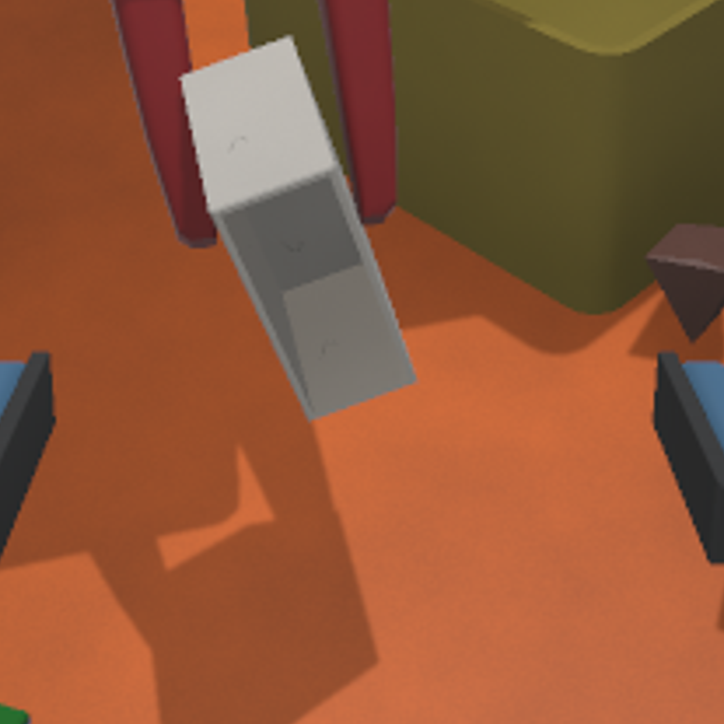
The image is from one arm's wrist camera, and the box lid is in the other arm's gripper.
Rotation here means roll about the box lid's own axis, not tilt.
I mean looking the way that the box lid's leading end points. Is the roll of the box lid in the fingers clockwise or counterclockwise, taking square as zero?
clockwise

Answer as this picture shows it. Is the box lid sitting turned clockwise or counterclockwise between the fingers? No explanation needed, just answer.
counterclockwise

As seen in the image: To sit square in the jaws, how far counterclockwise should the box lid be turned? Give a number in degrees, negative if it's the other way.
-16.2

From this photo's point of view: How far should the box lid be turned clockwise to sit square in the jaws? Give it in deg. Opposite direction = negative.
16.2
